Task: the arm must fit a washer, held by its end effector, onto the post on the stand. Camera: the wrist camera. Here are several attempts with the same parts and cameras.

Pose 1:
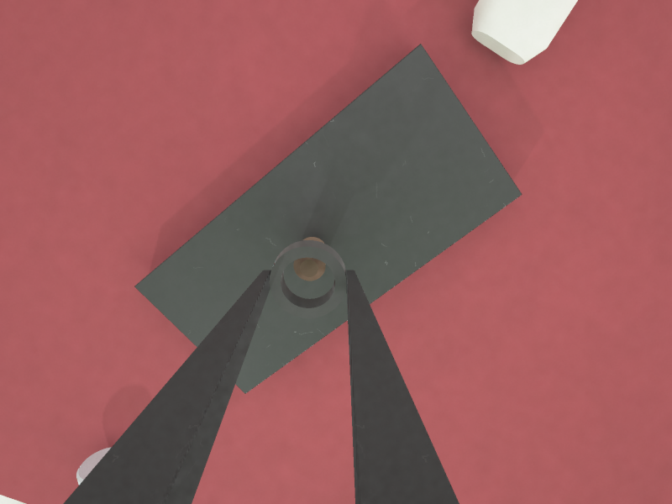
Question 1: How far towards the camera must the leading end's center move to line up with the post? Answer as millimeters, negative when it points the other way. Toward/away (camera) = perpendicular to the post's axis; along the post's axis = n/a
1.7
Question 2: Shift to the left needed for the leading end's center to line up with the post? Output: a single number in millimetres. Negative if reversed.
0.5
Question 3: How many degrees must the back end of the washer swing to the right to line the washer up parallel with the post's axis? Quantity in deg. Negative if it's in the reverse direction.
0
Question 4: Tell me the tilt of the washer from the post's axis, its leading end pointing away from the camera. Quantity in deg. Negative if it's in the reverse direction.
0

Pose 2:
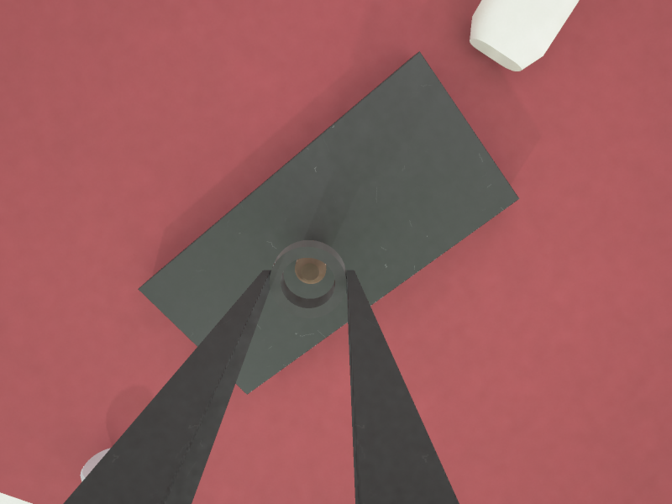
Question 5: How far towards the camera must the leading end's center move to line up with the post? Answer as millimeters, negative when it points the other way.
0.0
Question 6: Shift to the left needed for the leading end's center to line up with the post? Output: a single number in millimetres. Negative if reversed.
0.0
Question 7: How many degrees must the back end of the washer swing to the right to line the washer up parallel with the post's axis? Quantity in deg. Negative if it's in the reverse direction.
0
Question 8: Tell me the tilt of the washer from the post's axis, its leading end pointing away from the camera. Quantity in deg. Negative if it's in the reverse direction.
0

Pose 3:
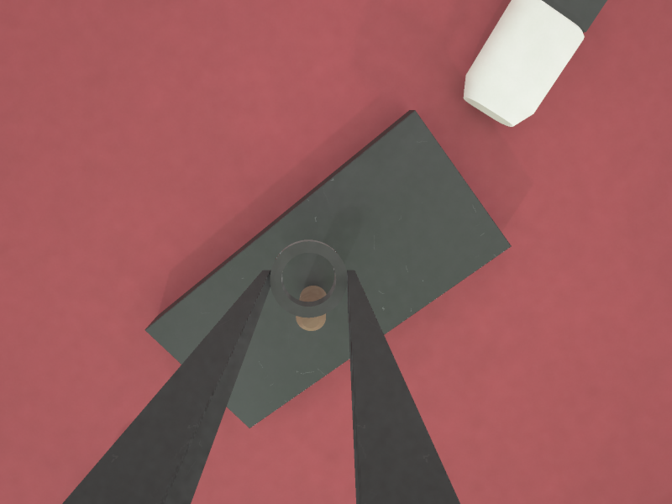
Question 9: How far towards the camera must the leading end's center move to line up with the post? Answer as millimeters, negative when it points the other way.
-15.6
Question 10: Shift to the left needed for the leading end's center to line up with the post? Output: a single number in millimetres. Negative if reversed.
-2.6
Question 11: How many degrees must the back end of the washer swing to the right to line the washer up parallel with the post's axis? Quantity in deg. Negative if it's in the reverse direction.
-3
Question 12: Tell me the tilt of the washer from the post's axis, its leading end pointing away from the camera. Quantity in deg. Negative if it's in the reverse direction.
13

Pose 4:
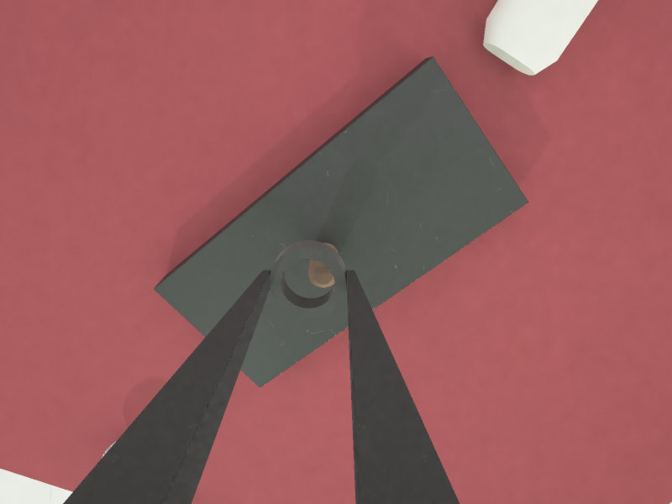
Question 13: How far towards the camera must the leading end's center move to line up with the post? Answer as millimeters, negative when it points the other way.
-2.4
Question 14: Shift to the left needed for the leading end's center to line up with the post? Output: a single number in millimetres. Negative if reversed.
-3.9
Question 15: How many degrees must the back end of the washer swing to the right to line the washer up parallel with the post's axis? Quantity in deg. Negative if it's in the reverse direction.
3
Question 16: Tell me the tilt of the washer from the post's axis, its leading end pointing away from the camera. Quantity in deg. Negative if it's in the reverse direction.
1

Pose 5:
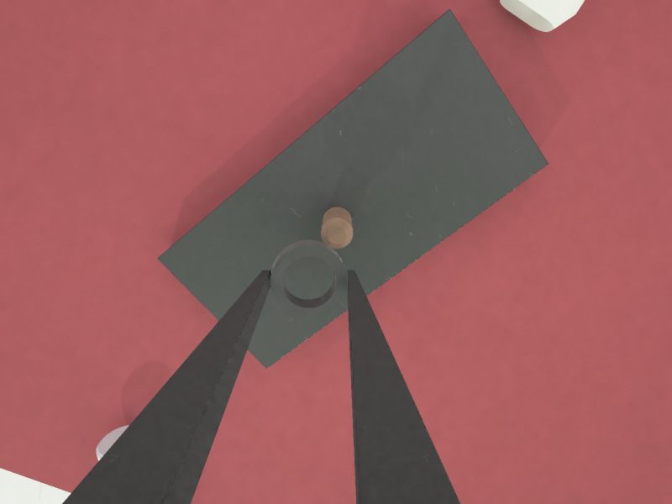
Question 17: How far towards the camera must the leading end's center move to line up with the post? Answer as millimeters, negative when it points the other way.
12.0
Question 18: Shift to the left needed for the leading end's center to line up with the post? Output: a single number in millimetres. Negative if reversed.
-6.8
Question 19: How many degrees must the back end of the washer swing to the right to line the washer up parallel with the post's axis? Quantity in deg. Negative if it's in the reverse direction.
-5
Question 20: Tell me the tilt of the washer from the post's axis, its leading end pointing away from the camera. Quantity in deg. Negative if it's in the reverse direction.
4

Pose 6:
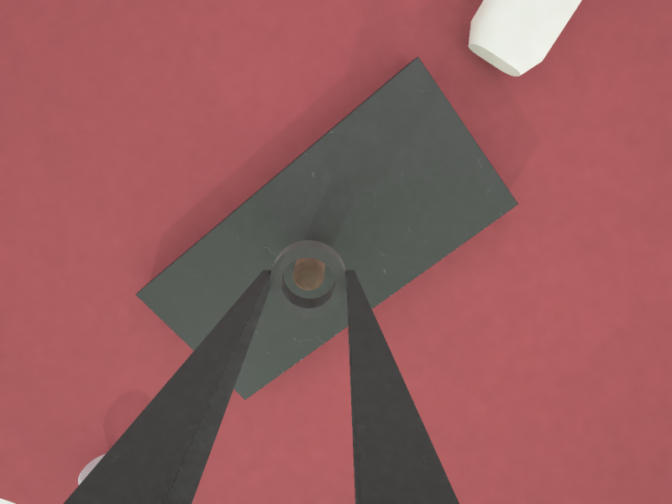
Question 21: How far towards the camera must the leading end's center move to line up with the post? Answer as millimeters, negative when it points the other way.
-1.6
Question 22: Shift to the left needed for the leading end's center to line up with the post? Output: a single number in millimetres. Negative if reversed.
0.3
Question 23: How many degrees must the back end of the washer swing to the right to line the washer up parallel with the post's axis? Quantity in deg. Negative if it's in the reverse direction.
0
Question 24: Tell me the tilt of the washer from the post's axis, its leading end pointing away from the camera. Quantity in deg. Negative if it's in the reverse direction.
0

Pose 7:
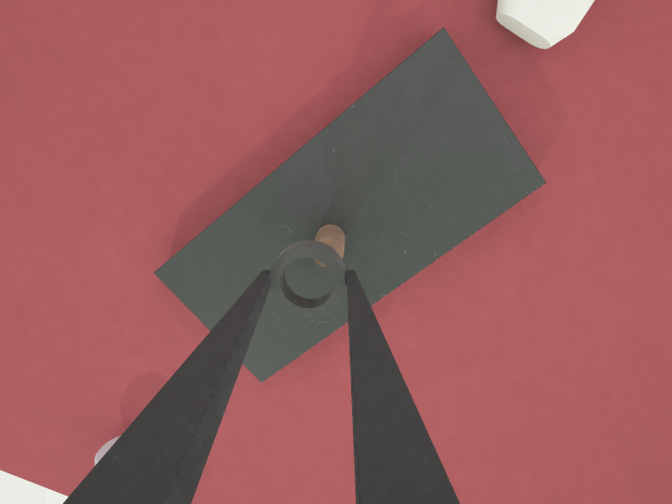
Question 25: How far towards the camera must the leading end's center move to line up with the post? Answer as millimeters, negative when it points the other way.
6.9
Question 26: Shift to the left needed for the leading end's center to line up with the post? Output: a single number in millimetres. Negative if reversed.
-3.4
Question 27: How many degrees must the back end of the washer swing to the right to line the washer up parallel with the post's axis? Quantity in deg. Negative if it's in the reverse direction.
2

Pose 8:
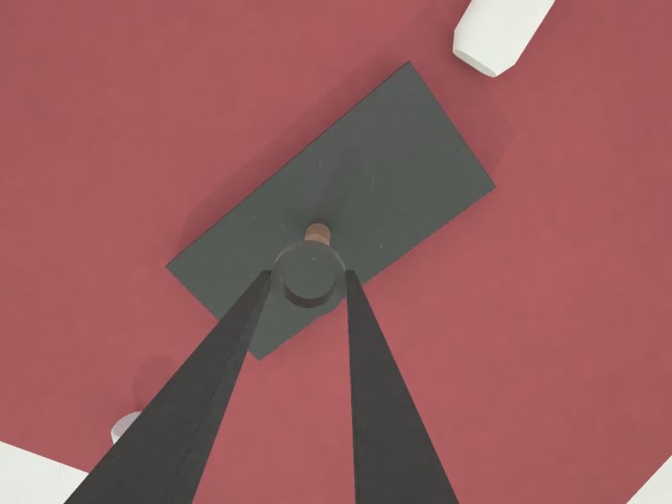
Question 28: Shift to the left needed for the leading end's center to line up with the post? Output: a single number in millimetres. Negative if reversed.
-0.5
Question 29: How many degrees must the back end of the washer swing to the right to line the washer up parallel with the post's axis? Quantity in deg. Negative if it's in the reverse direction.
0
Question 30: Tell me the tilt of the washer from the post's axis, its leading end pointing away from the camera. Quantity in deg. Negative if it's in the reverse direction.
0
